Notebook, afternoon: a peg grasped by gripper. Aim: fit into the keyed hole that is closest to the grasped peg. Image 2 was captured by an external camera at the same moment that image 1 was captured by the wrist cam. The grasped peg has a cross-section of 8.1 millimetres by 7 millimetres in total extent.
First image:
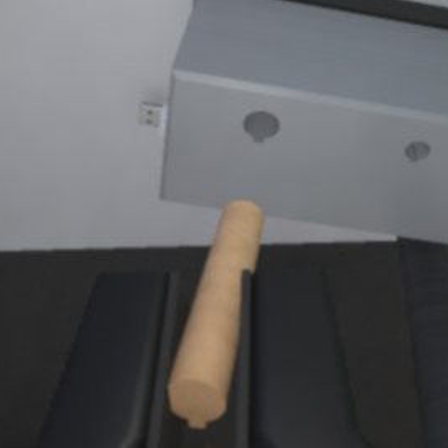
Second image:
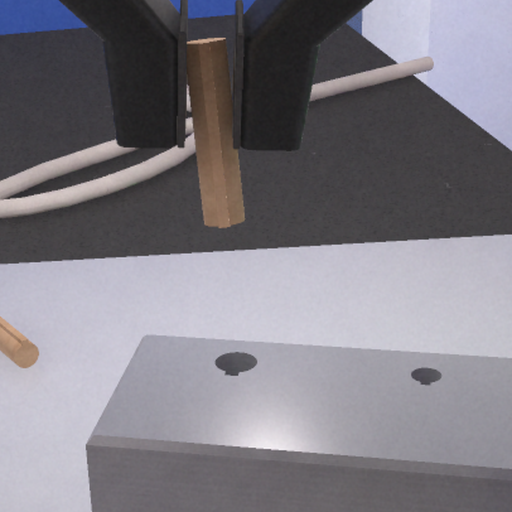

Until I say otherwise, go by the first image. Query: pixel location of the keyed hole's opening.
[261, 125]
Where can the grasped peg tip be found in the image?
[243, 217]
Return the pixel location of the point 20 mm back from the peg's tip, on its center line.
[215, 321]
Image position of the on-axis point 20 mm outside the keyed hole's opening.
[254, 200]
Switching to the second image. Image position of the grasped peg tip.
[224, 221]
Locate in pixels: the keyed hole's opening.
[236, 362]
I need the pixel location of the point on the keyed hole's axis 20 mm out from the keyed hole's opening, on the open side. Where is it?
[233, 259]
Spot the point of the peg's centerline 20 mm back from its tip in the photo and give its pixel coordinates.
[211, 104]
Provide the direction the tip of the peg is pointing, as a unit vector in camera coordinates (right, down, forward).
[0.12, 0.95, 0.30]
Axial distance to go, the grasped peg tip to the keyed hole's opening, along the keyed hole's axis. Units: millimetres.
26.0 mm
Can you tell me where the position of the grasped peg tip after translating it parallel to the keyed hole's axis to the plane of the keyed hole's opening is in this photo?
[228, 355]
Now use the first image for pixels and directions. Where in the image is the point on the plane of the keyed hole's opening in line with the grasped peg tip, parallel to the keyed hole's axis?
[254, 115]
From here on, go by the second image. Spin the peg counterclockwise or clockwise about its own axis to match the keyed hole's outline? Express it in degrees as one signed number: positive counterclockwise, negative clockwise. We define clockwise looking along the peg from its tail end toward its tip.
-11
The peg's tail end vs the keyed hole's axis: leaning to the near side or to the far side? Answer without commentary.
far side
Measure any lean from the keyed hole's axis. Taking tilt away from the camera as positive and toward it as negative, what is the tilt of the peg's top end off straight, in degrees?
+10°
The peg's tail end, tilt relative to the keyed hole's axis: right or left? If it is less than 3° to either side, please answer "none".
left
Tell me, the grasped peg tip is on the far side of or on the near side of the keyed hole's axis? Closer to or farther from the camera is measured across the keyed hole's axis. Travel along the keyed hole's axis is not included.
far side
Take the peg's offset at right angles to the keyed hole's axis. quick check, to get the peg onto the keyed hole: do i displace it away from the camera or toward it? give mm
toward the camera, 2.7 mm
